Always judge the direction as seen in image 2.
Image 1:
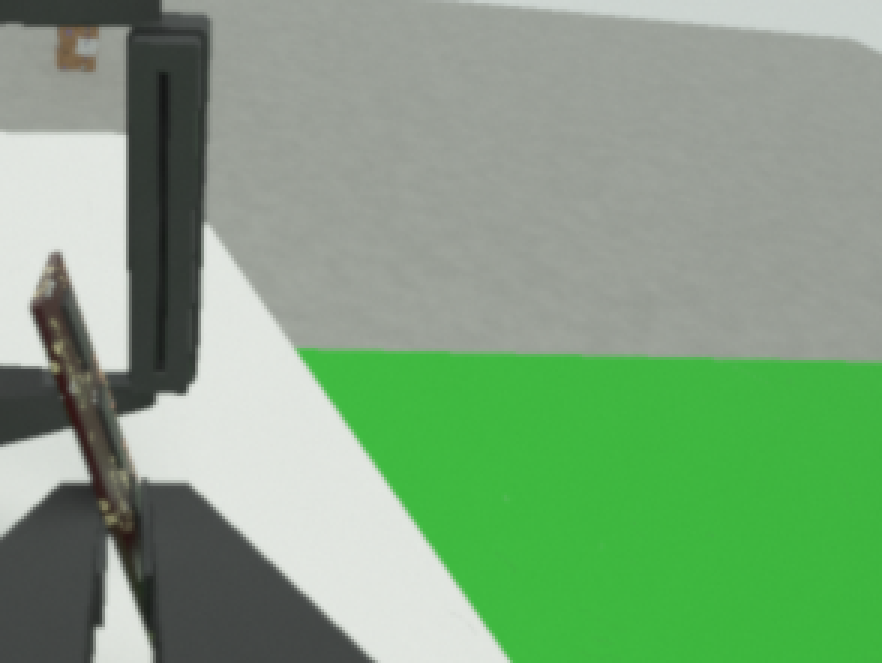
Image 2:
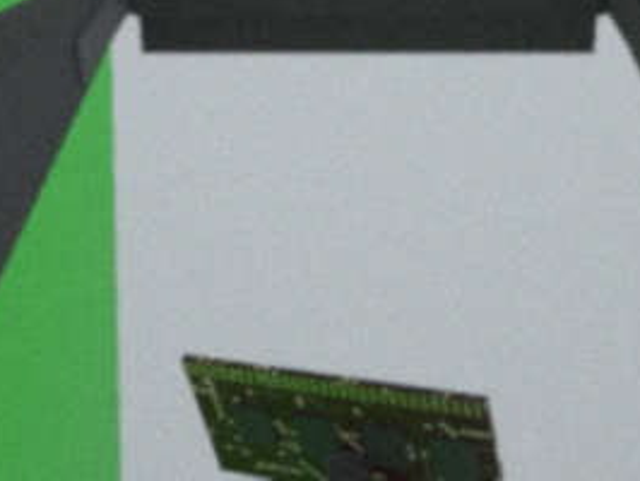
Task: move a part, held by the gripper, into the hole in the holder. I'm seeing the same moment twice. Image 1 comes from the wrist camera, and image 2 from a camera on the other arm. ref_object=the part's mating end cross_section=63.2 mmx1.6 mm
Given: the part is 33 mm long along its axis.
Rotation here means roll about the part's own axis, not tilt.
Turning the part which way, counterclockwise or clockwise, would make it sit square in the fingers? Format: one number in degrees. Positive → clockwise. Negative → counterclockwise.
-18

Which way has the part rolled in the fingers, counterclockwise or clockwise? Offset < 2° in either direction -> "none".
clockwise
